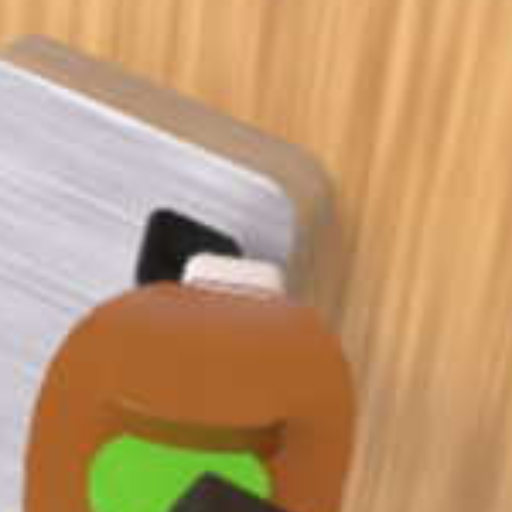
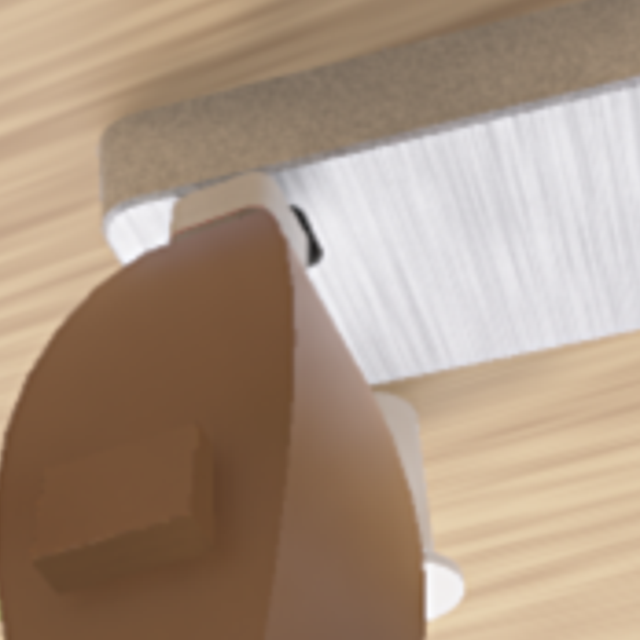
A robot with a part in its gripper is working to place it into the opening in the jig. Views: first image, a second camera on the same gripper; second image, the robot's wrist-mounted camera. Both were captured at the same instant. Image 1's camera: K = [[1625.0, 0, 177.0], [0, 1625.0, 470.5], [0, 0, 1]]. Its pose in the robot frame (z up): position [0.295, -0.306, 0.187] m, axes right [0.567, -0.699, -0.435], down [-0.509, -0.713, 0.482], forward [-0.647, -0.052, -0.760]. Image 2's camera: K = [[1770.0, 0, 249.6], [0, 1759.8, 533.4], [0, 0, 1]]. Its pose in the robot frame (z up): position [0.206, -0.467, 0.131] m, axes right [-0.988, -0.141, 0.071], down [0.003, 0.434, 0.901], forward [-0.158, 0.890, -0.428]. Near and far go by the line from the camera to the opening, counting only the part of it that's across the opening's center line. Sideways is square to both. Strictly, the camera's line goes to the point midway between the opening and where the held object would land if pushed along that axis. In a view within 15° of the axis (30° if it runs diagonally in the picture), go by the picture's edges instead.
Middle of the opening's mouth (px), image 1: (187, 267)
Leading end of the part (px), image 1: (232, 300)
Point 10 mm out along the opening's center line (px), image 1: (153, 298)
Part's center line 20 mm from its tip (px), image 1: (214, 384)
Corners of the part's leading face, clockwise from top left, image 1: (190, 252), (284, 266), (273, 346), (182, 332)
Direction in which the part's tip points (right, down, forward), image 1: [0.14, -0.58, 0.80]
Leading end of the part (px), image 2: (240, 224)
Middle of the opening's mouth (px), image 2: (256, 245)
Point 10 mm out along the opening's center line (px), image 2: (262, 318)
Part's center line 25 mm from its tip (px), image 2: (229, 373)
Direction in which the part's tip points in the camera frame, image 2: [0.04, -0.74, 0.68]
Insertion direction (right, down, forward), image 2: [-0.07, -0.90, 0.43]
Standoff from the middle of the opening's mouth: 2.1 mm
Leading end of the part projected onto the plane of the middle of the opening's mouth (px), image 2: (238, 208)
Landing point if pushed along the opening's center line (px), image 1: (239, 293)
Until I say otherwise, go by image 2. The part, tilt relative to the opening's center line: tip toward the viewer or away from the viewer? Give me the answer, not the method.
Away
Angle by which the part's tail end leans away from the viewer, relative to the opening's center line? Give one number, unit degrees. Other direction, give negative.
-18
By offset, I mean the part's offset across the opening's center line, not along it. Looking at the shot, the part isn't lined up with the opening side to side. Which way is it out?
Left
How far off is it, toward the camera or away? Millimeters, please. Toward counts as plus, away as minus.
+7.6 mm
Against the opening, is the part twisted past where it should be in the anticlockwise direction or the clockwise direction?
anticlockwise
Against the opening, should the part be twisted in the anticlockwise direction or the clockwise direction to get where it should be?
clockwise
